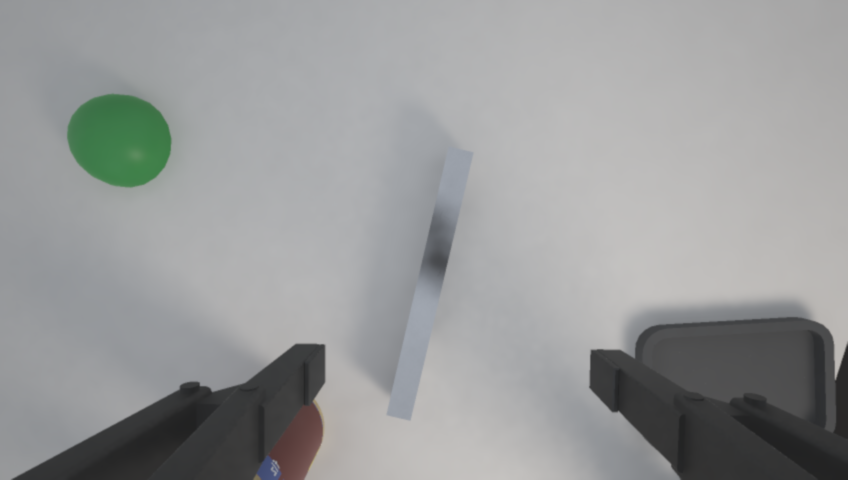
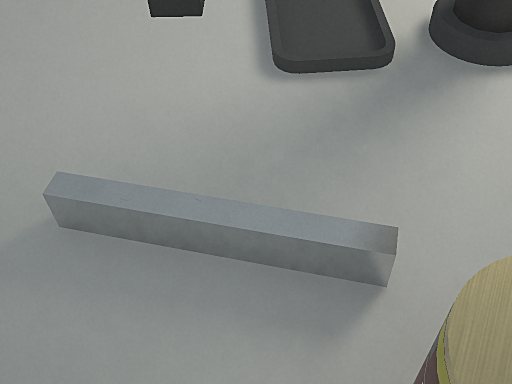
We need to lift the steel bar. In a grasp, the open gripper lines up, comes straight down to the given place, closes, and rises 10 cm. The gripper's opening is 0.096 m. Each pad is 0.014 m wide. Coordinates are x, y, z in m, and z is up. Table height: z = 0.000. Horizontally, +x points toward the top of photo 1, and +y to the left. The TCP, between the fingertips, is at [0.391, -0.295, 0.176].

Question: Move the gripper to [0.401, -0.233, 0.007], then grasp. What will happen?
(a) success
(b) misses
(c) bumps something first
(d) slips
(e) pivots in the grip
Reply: c

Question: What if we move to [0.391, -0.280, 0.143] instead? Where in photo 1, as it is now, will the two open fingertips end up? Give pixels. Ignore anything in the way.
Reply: [310, 337] and [526, 341]

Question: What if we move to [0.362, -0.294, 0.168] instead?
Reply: [327, 431] and [576, 437]

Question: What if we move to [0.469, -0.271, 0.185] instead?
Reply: [245, 144] and [531, 148]

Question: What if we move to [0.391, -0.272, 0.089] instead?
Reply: [322, 312] and [491, 315]

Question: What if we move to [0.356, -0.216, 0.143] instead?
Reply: [168, 415] and [381, 419]

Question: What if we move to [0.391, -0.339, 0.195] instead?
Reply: [447, 383] and [750, 389]
